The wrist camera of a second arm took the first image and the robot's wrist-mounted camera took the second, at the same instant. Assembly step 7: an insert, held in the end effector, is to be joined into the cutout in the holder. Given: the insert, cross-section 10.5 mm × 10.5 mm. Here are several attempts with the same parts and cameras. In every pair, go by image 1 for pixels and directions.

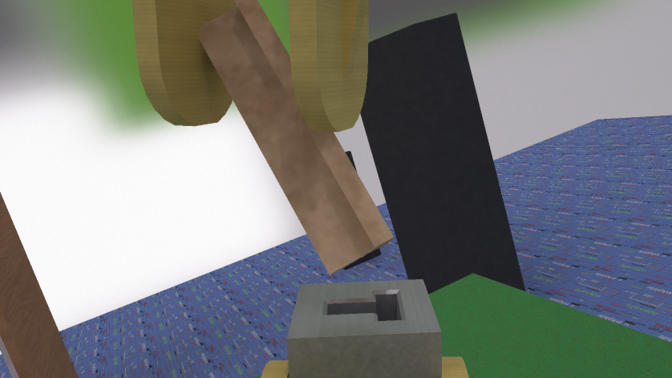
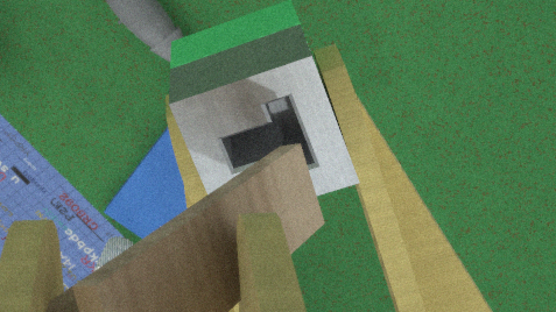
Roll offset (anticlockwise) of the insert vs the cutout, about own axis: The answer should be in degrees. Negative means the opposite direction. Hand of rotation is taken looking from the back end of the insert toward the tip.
+1

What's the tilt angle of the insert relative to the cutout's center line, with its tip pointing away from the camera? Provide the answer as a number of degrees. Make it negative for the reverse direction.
-20

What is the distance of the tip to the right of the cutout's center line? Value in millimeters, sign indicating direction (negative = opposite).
0

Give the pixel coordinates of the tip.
[362, 256]

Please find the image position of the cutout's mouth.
[363, 305]

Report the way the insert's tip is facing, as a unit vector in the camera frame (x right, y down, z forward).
[0.50, 0.86, -0.13]

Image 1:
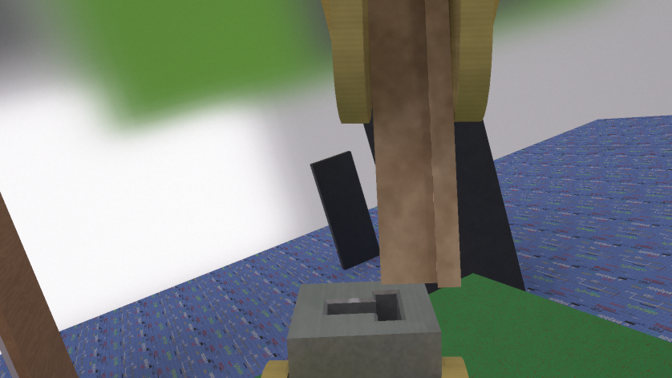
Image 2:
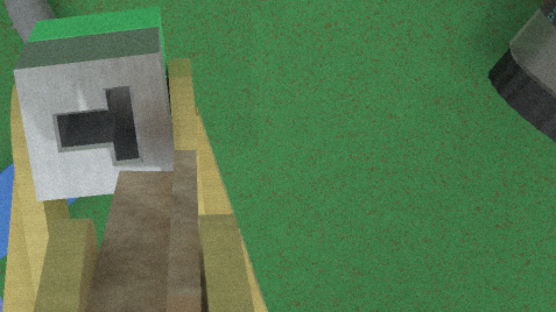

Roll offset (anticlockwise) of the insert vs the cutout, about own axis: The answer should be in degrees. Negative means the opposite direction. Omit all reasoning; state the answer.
-6

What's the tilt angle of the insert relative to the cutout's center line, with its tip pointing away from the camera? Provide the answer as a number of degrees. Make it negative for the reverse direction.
-9

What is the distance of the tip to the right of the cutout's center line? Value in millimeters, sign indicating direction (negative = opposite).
+8

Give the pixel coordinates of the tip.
[420, 280]

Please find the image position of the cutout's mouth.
[363, 305]

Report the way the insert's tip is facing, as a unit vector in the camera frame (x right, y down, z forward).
[0.05, 1.00, 0.03]

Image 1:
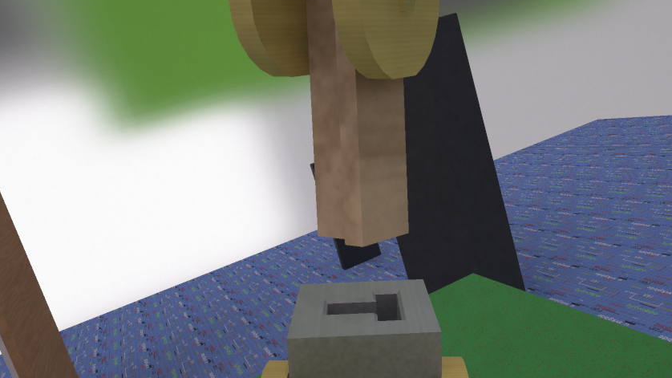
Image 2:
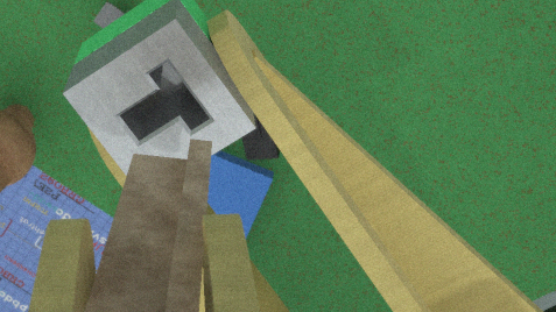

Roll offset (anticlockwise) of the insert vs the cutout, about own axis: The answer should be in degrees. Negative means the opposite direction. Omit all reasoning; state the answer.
-39

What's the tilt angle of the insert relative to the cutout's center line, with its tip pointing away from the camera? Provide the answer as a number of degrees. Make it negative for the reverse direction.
-5

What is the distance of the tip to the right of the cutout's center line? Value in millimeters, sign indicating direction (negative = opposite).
-1

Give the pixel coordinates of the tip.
[356, 236]

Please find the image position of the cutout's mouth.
[363, 305]

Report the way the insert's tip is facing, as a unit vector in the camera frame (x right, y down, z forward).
[0.04, 0.99, 0.10]

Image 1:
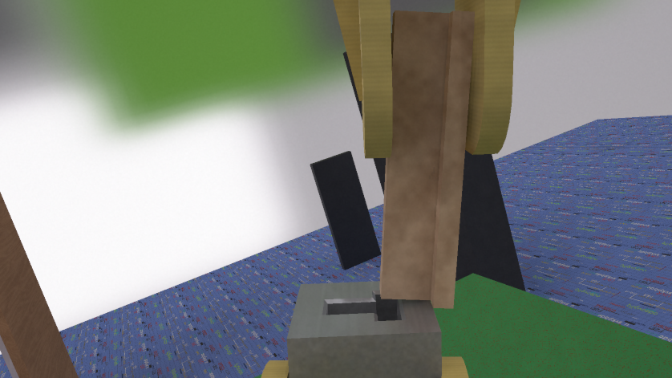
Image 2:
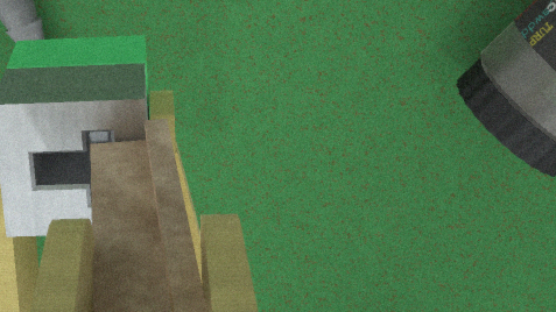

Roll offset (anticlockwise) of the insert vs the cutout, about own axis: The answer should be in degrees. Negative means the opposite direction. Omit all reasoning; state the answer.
0

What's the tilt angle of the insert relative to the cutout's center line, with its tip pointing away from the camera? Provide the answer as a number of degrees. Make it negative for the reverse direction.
0

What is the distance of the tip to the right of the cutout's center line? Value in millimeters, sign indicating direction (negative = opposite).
+8

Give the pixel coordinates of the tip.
[414, 294]

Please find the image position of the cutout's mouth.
[363, 305]

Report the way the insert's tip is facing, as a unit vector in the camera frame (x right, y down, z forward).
[-0.04, 0.98, 0.19]
